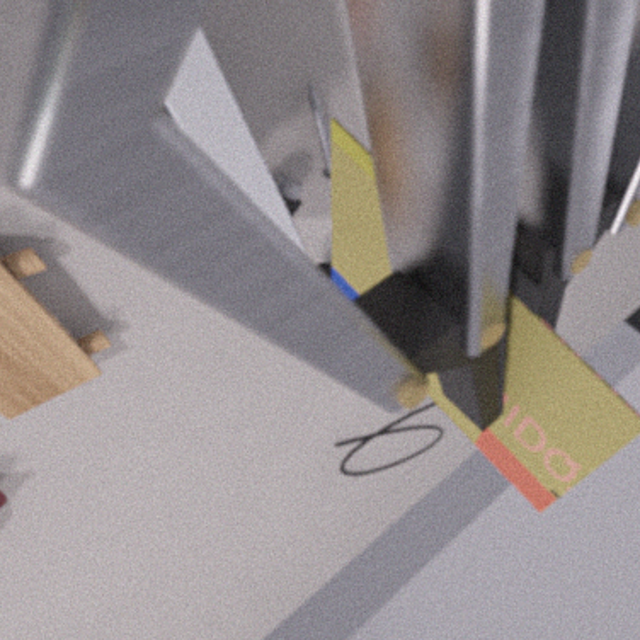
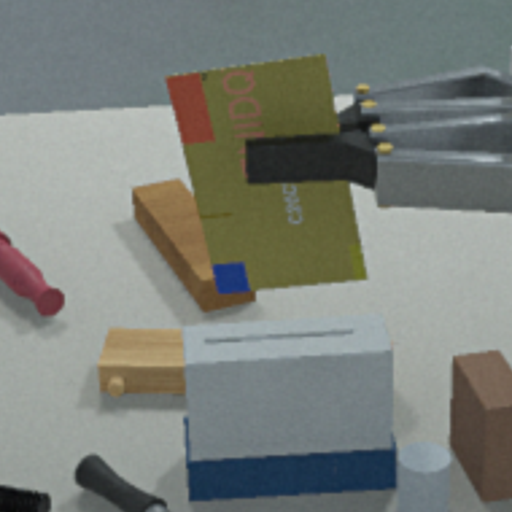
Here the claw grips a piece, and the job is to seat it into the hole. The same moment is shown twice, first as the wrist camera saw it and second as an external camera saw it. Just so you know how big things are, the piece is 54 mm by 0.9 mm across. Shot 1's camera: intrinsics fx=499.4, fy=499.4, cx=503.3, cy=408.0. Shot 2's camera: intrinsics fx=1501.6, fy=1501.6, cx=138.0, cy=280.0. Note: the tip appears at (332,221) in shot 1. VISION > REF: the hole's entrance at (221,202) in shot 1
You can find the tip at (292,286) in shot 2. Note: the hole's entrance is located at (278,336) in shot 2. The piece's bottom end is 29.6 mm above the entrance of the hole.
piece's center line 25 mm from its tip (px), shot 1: (400,290)
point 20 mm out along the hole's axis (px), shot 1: (264,245)
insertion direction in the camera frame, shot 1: [-0.70, -0.65, 0.30]
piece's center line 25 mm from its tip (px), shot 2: (278,226)
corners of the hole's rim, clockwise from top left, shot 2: (204,339), (352,330), (353,333), (204,343)
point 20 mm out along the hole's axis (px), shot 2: (277,290)
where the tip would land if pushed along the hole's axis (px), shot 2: (293,357)
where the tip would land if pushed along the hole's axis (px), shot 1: (264,161)

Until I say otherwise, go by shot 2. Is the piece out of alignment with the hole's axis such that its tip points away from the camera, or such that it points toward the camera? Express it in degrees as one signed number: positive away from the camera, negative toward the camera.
1

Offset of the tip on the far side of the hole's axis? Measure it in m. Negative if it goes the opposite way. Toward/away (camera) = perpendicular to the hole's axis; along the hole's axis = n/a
-0.0147

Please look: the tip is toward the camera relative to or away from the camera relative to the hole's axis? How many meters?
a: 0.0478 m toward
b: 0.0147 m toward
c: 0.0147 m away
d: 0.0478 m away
b

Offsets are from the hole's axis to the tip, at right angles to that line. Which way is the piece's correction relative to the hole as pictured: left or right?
Left

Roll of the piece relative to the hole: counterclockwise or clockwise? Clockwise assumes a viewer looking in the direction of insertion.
clockwise

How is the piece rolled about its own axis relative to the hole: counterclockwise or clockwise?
clockwise

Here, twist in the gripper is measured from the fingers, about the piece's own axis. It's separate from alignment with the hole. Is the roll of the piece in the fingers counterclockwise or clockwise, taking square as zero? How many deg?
13 degrees clockwise

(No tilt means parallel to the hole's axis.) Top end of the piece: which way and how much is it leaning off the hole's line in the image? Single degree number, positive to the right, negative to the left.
-9°

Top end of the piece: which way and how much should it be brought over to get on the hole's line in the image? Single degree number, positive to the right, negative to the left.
9°

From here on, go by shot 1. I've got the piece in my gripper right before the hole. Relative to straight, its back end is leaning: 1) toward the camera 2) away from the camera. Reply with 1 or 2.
2

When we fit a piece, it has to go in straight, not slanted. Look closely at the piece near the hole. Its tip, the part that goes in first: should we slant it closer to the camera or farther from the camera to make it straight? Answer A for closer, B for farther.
B

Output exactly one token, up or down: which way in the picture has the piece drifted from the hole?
up

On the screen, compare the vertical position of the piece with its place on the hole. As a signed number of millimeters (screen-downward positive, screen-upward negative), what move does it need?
+15.7 mm
